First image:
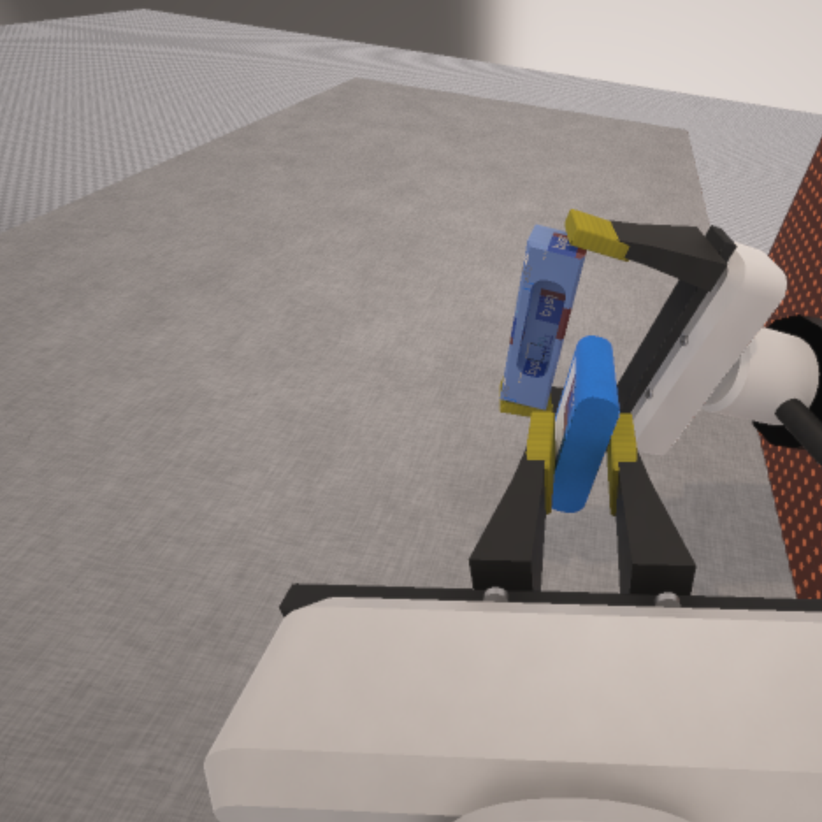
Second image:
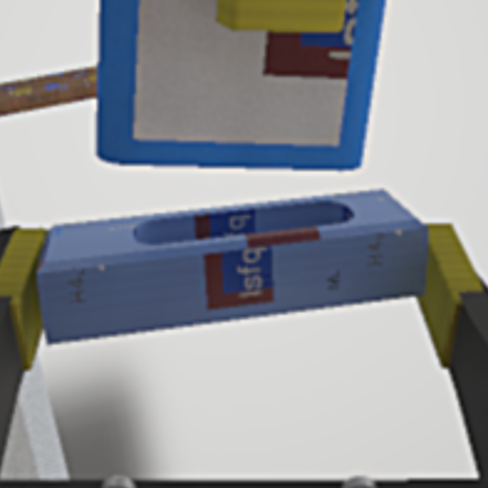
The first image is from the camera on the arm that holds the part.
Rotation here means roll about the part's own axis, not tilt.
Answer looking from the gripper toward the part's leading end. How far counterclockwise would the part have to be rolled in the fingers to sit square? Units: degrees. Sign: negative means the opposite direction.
14.2

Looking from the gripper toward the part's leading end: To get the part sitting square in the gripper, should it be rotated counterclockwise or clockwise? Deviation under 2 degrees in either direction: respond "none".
Counterclockwise

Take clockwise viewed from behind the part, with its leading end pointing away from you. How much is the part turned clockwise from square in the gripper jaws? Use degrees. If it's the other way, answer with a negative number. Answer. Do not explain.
14.2
